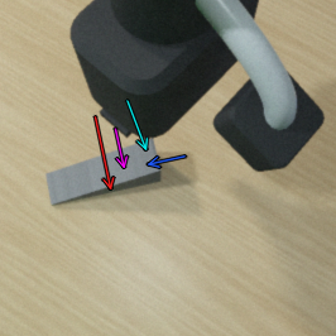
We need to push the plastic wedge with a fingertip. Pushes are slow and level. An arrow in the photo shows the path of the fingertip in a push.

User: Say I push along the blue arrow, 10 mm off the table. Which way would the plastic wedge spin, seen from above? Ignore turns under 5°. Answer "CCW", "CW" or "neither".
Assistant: neither
